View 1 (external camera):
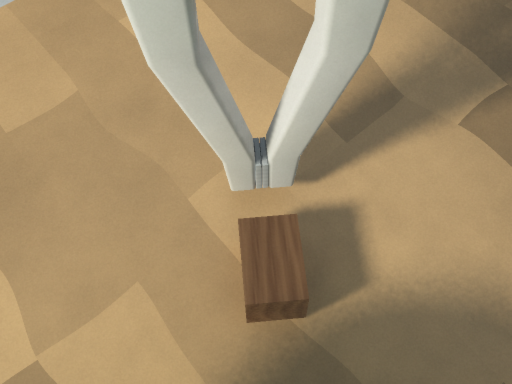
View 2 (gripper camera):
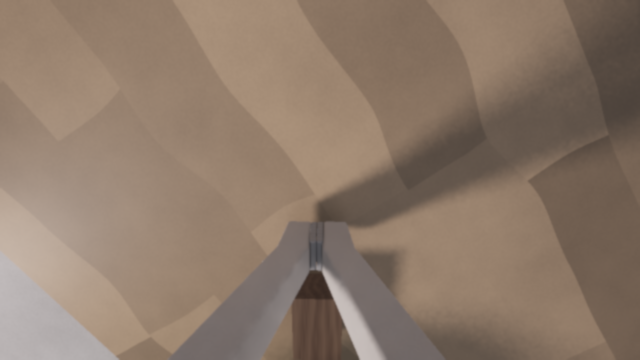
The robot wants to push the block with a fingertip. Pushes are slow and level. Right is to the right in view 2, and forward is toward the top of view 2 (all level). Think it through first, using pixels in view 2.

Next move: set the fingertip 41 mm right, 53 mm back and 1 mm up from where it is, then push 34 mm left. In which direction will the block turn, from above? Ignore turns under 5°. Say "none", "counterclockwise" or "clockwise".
Center of mass: (317, 315)
Path: (408, 344) to (331, 342)
Looking along the push, its line passes 15 mm left of the center of mass.
Pushing on the left turns it clockwise.
Answer: clockwise
